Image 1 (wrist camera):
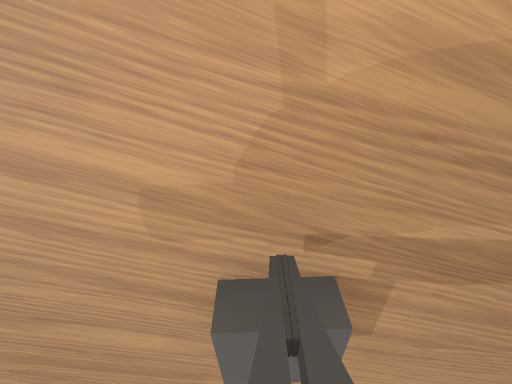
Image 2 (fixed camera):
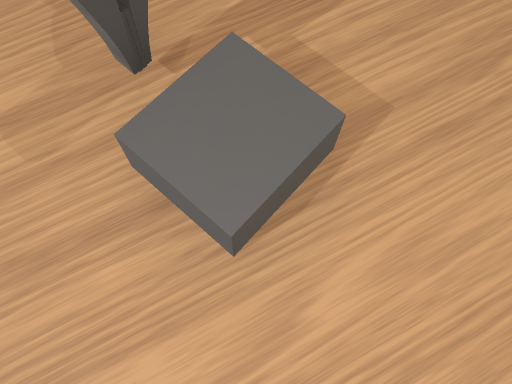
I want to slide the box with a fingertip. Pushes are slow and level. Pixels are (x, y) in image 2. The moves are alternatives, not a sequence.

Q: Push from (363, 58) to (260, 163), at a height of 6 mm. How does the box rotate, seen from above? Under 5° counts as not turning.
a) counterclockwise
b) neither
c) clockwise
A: c

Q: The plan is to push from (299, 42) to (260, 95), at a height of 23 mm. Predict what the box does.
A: It slides along with almost no turn.

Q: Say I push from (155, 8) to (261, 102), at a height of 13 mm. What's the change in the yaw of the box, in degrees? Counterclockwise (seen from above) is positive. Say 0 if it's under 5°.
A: -25

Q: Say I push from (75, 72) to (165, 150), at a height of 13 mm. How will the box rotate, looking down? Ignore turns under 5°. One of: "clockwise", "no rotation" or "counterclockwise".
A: counterclockwise

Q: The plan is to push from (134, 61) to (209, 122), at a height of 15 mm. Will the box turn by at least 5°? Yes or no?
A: No

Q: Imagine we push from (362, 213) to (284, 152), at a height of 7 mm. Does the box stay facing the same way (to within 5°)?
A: No.

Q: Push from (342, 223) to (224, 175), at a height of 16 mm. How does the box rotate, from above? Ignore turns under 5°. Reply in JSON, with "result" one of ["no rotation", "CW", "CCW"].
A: {"result": "CW"}

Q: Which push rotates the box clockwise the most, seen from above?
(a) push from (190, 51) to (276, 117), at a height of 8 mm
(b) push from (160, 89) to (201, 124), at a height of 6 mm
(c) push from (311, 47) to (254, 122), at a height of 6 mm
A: (a)

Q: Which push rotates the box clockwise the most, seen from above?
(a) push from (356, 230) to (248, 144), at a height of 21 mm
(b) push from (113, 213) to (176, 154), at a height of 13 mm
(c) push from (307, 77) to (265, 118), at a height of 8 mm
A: (b)

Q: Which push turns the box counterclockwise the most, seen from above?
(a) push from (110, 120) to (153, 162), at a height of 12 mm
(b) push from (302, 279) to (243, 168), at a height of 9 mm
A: (a)
